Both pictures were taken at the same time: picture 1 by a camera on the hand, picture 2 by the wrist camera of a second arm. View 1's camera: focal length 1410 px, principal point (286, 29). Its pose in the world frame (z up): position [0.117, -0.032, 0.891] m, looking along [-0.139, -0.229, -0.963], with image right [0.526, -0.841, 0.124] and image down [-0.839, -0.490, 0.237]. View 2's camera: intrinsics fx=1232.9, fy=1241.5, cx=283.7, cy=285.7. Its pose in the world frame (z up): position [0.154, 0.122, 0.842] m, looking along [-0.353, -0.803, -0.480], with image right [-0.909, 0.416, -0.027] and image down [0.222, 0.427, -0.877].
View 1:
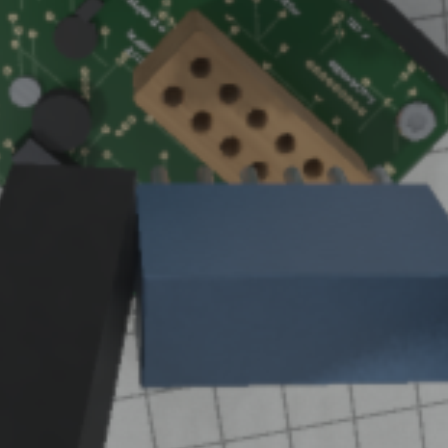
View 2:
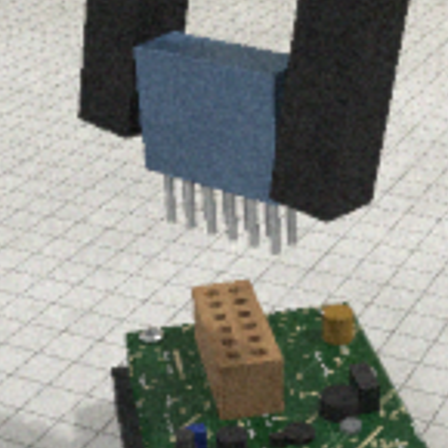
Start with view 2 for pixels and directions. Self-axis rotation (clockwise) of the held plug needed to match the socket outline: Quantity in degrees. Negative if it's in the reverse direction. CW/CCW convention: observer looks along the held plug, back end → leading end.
41.1

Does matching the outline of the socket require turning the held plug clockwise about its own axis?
yes

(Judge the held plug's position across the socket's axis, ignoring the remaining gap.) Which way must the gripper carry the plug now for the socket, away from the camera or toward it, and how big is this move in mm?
Away from the camera, 1.3 mm.

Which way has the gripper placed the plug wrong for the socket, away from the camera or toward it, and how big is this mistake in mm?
Toward the camera, 1.3 mm.

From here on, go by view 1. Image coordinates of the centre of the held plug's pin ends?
(268, 195)

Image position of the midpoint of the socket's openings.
(258, 145)

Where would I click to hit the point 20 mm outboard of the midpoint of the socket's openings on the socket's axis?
(276, 200)

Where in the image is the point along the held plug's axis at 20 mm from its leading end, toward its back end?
(292, 264)

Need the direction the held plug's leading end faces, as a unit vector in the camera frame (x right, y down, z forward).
[-0.13, -0.24, 0.96]

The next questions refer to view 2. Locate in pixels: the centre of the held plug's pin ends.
(230, 231)

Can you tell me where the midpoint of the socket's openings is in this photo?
(234, 320)

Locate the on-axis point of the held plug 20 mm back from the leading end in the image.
(225, 132)

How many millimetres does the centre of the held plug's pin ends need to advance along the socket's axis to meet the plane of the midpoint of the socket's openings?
20.5 mm

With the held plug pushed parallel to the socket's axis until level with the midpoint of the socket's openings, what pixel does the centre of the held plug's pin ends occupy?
(235, 324)

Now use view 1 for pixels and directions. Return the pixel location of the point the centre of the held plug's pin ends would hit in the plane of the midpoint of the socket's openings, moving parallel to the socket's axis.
(251, 139)

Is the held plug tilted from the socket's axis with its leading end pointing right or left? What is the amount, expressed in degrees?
left, 0.3 deg
